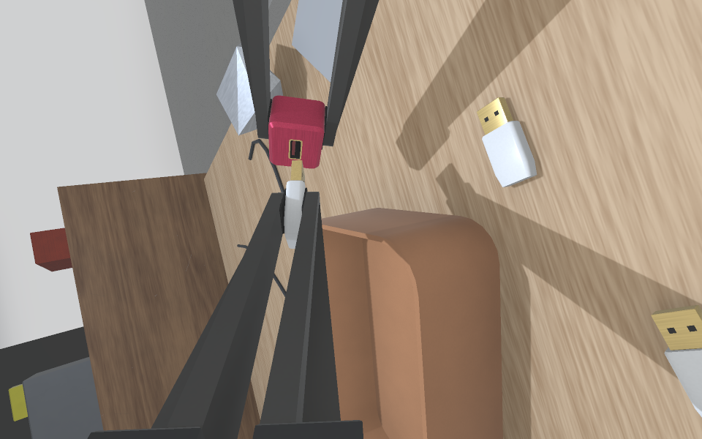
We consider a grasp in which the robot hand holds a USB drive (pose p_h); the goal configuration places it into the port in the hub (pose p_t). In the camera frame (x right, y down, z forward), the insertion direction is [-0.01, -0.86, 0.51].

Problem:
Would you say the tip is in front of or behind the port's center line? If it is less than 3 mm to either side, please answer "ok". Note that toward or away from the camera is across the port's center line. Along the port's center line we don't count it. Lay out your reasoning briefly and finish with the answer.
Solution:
Tip at (298, 168), port at (295, 149)
Gap along the axis ≈ 11.7 mm
Pushed straight in, it lands at (300, 148)
Its miss has a component of 1.7 px toward the viewer
Scale that way ≈ 1.44 px/mm
Offset = 1.7 / 1.44 = 1.2 mm
=> ok

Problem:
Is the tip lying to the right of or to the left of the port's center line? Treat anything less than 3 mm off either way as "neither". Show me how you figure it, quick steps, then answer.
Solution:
Tip at (298, 168), port at (295, 149)
Gap along the axis ≈ 11.7 mm
Pushed straight in, it lands at (300, 148)
Its miss has a component of 4.9 px to the right
Scale that way ≈ 2.18 px/mm
Offset = 4.9 / 2.18 = 2.2 mm
=> neither

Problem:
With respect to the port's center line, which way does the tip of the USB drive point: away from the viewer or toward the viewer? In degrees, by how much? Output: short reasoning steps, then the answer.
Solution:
If it were straight, the USB drive would be seen about 52° from end-on
It's seen about 52° from end-on
Its tail end leans 52 - 52 = 0°
=> 0°

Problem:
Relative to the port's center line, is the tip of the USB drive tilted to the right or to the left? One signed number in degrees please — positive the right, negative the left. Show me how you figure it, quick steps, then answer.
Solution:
Tip at (298, 168)
30 mm back along its center line: (295, 227)
If it were straight, that would be at (293, 227)
The difference has a component of 2.2 px to the right
At about 2.5 px/mm, that's 2.2 / 2.5 = 0.9 mm
Its tail end leans asin(0.9 / 30) = 2° that way, so its tip points to the left
=> -2

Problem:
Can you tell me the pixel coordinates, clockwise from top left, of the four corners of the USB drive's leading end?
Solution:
(291, 160), (302, 159), (305, 176), (295, 176)

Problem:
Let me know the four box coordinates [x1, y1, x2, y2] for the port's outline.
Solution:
[289, 140, 301, 158]

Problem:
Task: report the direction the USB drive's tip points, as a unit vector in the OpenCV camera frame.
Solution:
[-0.04, -0.86, 0.50]
